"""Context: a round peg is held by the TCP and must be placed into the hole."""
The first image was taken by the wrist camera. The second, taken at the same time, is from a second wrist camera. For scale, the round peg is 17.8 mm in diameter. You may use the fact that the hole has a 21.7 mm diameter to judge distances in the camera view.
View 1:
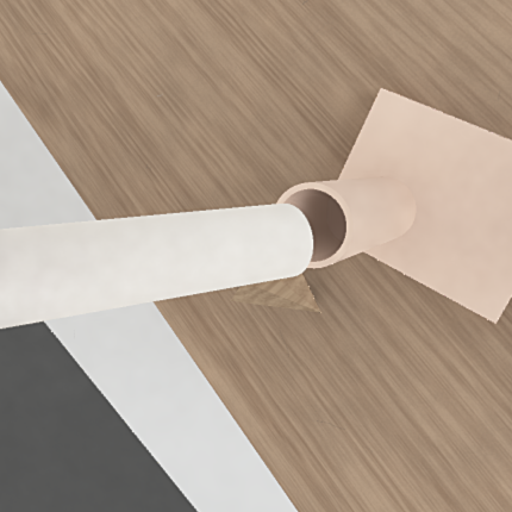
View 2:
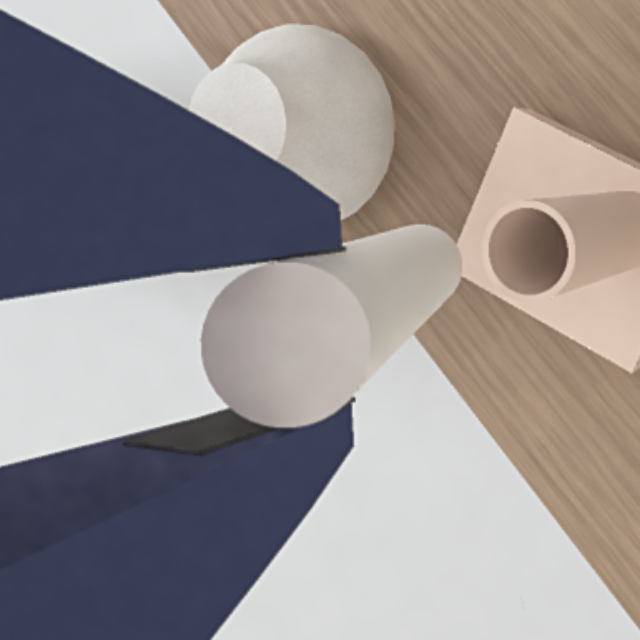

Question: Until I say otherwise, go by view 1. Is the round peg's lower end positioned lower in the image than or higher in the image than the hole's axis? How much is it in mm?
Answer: lower, 2 mm
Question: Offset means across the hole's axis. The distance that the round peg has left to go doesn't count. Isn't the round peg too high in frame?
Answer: No
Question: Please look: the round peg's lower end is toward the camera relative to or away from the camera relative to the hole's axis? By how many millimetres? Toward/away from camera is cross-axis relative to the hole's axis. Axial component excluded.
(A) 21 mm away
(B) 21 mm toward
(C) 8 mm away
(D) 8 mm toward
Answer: D
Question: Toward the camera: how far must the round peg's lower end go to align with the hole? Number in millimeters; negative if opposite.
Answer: -8
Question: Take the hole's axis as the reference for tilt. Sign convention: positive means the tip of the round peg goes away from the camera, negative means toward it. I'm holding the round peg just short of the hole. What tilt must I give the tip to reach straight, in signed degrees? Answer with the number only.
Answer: 23.0
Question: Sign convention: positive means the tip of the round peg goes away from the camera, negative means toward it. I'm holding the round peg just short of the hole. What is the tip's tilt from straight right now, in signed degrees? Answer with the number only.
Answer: -23.0
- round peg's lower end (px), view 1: (286,240)
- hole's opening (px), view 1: (310,225)
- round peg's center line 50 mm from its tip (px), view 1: (100,265)
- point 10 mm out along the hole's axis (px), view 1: (297,228)
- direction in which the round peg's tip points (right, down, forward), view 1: [0.83, -0.06, 0.55]
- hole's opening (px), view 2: (527,251)
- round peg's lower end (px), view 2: (420,266)
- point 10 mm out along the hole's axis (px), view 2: (509,255)
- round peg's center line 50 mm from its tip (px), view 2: (370,295)
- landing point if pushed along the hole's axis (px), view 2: (498,250)
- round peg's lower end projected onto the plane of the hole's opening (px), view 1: (336,226)
